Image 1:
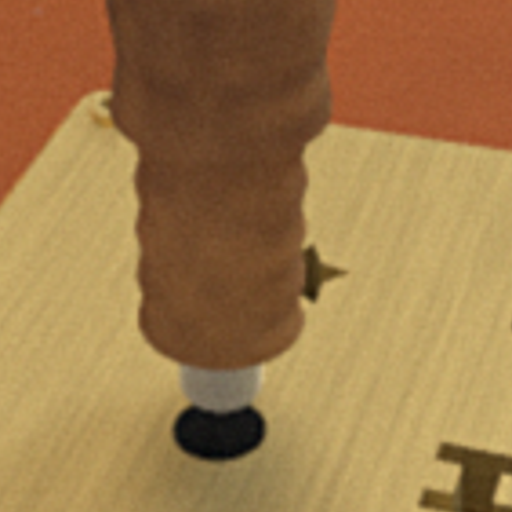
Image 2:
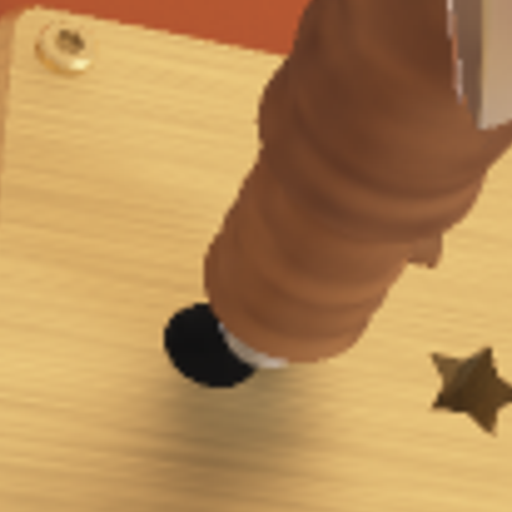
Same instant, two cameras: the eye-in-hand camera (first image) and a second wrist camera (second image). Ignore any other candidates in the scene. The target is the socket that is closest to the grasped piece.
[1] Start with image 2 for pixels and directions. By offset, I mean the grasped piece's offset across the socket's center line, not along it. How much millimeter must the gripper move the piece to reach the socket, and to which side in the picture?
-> 3 mm to the left

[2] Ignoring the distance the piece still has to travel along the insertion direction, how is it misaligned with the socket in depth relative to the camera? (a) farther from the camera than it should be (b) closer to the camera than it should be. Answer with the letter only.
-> a

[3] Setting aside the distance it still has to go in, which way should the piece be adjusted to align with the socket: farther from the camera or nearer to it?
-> Nearer

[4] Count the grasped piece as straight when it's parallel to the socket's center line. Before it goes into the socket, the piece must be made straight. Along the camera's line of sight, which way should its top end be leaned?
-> Away from the camera

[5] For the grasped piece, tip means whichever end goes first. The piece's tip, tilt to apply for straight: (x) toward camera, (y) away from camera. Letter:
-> x

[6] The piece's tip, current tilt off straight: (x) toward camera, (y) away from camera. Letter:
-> y
